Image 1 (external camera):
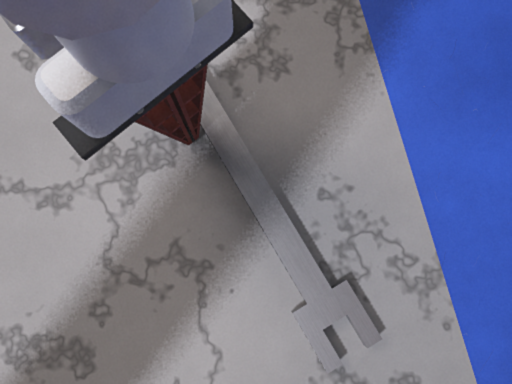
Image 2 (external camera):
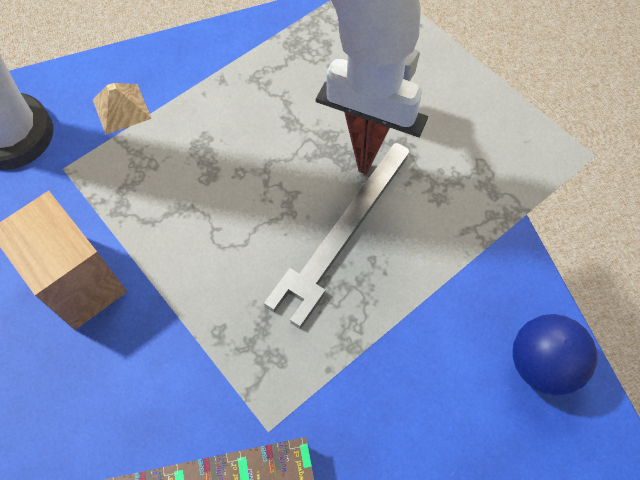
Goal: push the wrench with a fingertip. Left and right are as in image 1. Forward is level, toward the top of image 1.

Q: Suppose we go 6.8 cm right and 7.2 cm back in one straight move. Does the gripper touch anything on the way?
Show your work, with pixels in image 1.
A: Path of the gripper's tip: (187, 134) to (285, 238)
Height above the table: 0.5 cm to 0.5 cm
After 2.2 cm, a finger hits the wrench at (220, 157).
Answer: Yes
